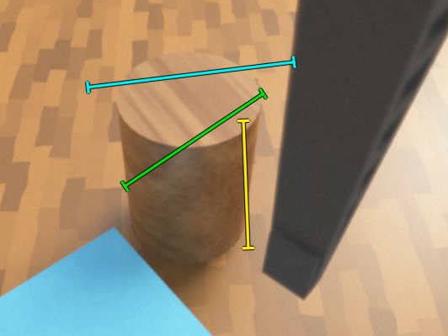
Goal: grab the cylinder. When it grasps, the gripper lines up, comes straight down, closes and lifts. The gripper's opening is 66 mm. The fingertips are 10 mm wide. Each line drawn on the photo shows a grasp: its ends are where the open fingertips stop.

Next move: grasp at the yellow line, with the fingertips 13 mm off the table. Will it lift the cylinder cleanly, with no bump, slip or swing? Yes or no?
No
